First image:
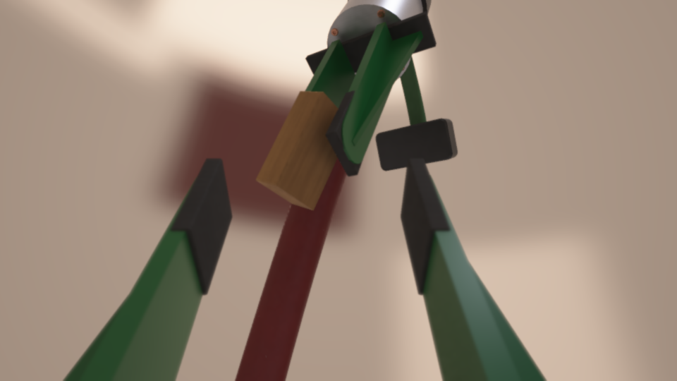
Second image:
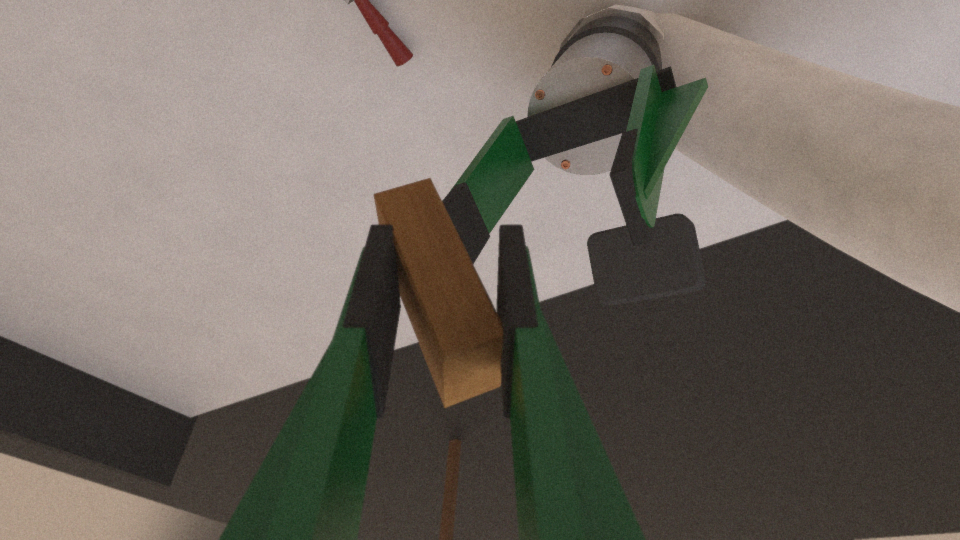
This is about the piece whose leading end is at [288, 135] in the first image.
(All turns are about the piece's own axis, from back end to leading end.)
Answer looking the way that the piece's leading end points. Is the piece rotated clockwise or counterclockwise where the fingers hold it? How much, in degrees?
22° counterclockwise
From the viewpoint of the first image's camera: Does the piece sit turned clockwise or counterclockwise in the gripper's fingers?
Clockwise
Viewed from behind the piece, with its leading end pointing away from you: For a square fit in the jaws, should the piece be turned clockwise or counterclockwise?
Clockwise
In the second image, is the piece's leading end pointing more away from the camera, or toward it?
Away
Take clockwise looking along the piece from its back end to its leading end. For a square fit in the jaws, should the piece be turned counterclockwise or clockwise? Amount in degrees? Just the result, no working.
22° clockwise
